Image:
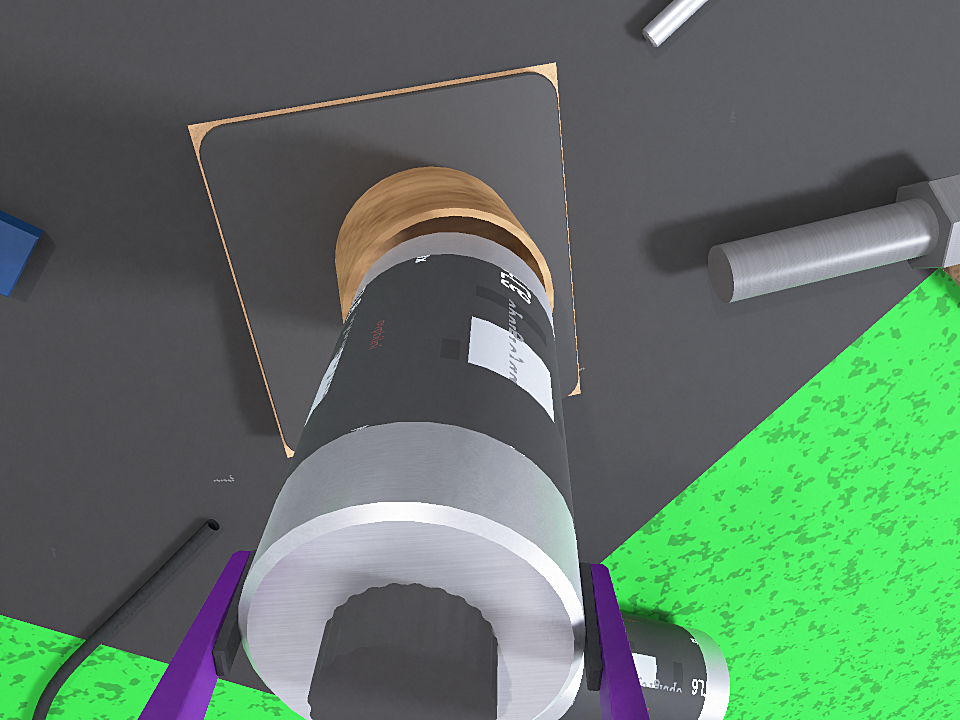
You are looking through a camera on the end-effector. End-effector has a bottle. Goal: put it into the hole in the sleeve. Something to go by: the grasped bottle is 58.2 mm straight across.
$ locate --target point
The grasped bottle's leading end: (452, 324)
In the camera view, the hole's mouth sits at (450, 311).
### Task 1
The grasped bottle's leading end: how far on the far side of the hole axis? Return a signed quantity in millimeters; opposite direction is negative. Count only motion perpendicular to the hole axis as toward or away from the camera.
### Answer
0.3
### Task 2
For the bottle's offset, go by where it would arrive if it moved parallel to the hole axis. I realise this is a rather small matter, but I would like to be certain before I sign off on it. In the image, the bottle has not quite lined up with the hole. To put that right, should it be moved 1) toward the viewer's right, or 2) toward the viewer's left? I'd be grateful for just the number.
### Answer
1
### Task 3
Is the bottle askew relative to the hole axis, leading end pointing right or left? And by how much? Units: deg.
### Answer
Right, 12.7 deg
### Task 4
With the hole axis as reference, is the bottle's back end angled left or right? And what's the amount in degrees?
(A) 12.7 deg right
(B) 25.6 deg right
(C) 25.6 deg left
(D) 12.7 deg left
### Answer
D
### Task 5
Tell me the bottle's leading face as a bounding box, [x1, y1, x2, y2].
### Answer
[359, 236, 545, 402]
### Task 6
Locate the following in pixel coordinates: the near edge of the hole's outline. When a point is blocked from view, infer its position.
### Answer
(415, 223)
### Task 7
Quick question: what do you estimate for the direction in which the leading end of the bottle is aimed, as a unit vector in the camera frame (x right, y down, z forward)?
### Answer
[0.03, -0.49, 0.87]
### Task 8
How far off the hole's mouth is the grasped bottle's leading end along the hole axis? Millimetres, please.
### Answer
7.6 mm
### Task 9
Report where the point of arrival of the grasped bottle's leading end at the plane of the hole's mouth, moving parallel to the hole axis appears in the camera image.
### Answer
(448, 313)
